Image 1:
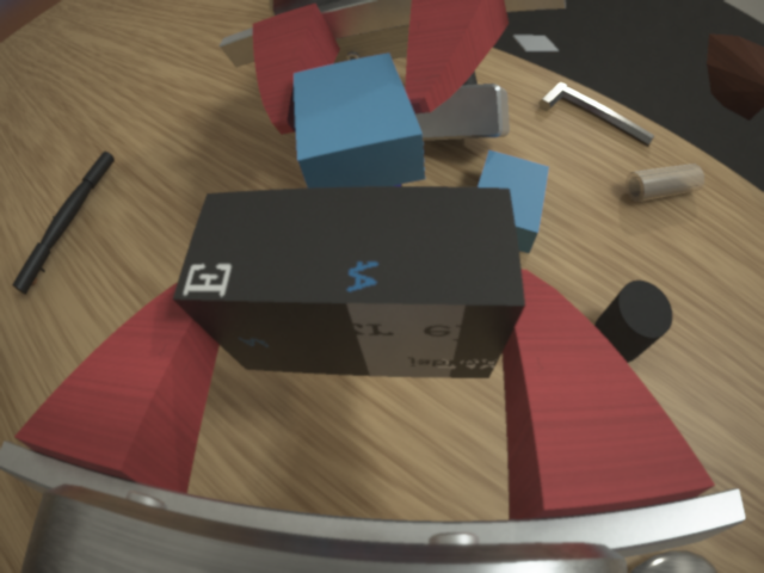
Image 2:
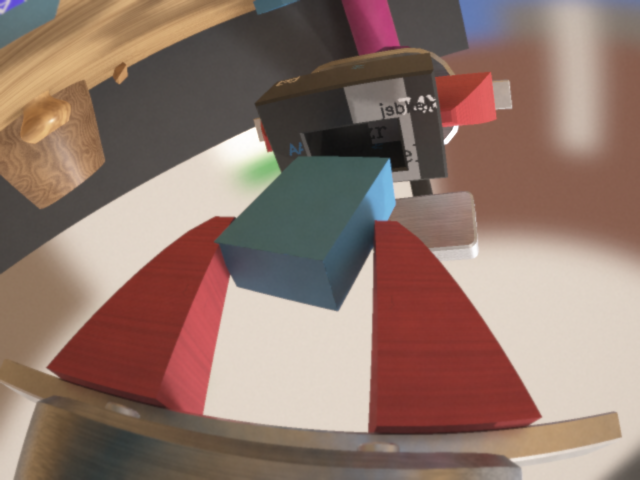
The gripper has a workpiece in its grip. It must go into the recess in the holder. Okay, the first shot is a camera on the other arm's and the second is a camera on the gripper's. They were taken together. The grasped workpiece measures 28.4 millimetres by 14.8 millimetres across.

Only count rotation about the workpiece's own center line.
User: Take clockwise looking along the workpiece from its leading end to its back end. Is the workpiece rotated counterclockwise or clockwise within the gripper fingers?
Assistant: clockwise

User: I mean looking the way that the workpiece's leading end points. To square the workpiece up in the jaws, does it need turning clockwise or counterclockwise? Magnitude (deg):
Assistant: clockwise, 12°

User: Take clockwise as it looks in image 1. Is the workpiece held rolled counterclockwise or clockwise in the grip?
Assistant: clockwise

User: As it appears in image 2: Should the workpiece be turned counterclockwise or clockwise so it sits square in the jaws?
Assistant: clockwise
